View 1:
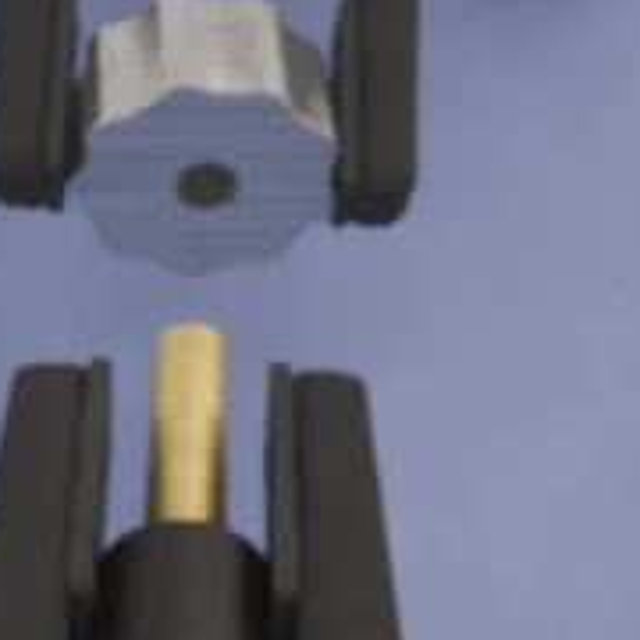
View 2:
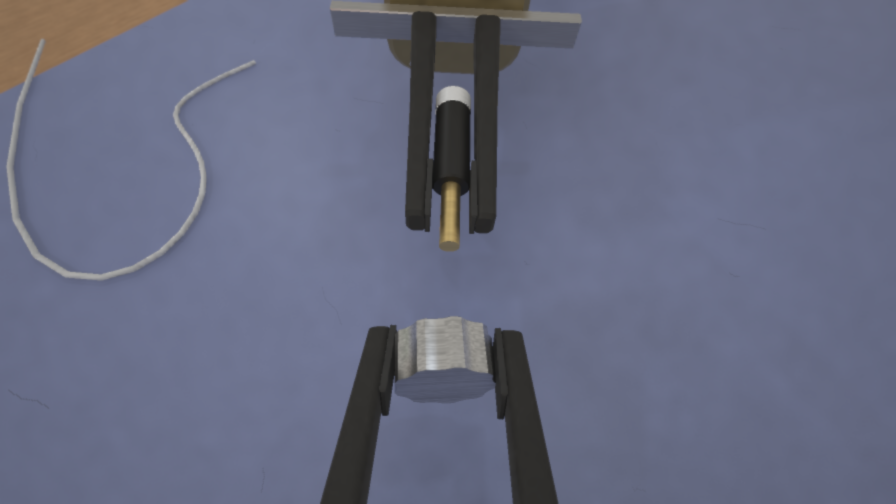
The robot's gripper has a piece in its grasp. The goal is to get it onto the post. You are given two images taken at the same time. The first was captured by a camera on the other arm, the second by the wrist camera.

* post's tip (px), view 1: (190, 351)
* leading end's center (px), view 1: (206, 186)
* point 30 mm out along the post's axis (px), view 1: (198, 130)
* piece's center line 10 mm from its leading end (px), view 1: (200, 116)
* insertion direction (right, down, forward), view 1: [-0.02, 0.60, -0.80]
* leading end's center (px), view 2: (442, 338)
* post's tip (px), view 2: (449, 246)
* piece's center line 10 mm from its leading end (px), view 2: (444, 374)
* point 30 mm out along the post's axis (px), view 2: (446, 345)
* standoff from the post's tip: 27 mm
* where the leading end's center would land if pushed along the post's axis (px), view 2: (445, 253)
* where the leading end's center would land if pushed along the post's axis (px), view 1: (201, 387)
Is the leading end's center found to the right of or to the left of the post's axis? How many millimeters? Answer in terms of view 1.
right, 1 mm
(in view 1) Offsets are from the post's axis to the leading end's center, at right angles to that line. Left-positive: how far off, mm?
-1 mm
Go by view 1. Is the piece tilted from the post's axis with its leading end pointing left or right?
right
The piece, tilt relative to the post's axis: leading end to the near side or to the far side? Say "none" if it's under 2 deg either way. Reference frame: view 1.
far side
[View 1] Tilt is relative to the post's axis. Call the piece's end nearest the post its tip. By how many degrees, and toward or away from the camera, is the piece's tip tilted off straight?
6 degrees, away from the camera.
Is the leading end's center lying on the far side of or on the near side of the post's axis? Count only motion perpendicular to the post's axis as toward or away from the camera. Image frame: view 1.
far side
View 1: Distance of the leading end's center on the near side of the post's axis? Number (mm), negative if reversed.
-4
